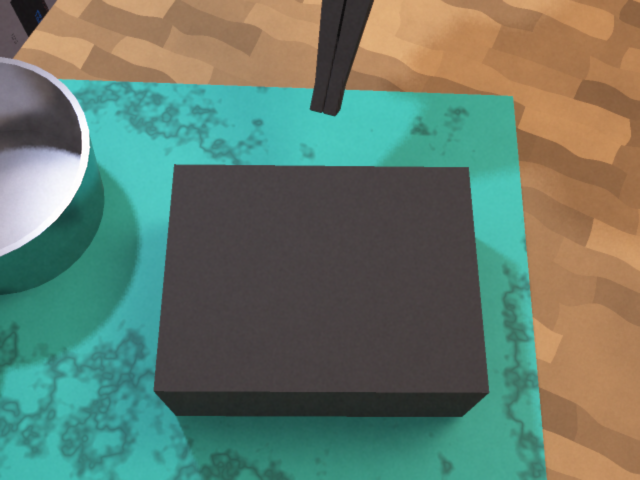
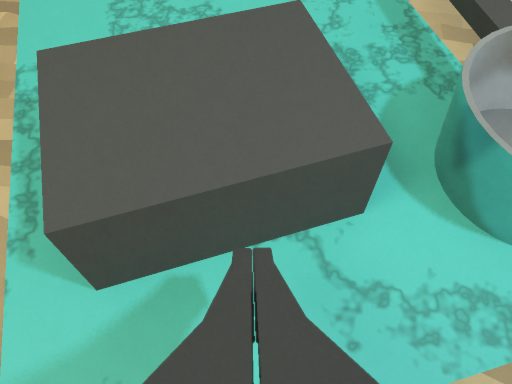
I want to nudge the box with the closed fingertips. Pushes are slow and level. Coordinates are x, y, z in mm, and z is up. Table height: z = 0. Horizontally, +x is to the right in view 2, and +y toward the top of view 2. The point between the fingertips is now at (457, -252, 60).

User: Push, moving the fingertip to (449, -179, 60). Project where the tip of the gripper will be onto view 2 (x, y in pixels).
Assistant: (236, 128)

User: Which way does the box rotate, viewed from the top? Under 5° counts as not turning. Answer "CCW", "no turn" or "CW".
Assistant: CCW
